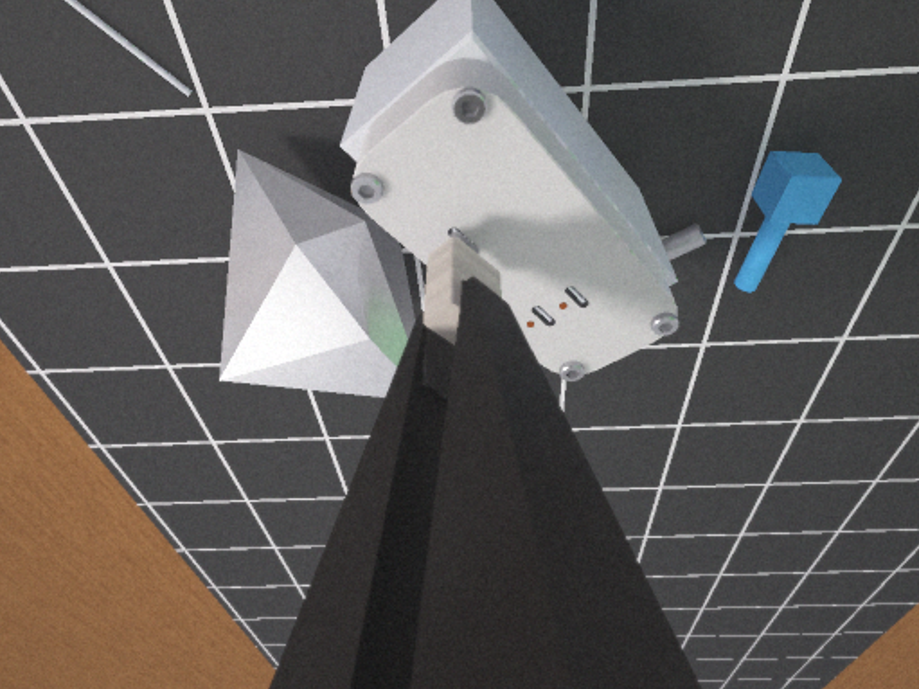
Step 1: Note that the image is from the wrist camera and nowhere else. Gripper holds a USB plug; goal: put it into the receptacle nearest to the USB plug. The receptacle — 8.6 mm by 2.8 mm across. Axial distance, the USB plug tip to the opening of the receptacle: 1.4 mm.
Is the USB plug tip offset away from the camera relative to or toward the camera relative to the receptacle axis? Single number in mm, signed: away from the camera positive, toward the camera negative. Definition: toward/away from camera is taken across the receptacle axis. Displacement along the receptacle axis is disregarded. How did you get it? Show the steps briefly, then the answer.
Tip at (464,242), receptacle at (462,240)
Gap along the axis ≈ 1.4 mm
Pushed straight in, it lands at (464,238)
Its miss has a component of 1.7 px toward the camera
Scale that way ≈ 3.53 px/mm
Offset = 1.7 / 3.53 = 0.5 mm
=> -0.5

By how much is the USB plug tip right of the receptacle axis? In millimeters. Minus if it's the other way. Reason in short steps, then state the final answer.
Tip at (464,242), receptacle at (462,240)
Gap along the axis ≈ 1.4 mm
Pushed straight in, it lands at (464,238)
Its miss has a component of 2.7 px right
Scale that way ≈ 4.41 px/mm
Offset = 2.7 / 4.41 = 0.6 mm
=> 0.6

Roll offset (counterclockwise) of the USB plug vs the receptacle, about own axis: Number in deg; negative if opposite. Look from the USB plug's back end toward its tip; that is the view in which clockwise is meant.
3
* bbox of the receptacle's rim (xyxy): [447, 227, 476, 252]
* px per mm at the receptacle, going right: 4.4
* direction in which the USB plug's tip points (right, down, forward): [0.01, -0.68, 0.73]
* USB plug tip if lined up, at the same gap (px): (462,244)
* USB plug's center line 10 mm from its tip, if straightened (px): (465,271)
